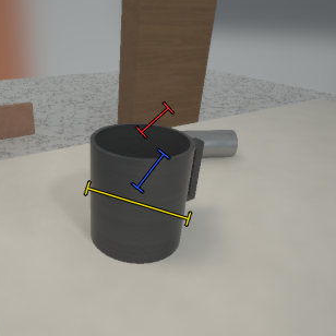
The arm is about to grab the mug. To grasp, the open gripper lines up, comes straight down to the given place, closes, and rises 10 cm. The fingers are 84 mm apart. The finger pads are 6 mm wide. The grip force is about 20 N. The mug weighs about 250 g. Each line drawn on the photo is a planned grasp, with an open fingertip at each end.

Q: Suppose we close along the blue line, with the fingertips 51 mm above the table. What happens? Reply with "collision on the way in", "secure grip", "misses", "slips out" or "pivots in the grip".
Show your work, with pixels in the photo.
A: Open fingertips: [137, 187] and [163, 154]
Way in: clear.
The fingers overlap it by 44 mm from their tips.
Width at the pads: 3 mm
Once gripped, the pads press on it head-on.
Weight: about 250 g
Center of mass: [142, 194], 36 mm horizontally from the middle of where it's gripped
The pads can hold that.
Answer: secure grip
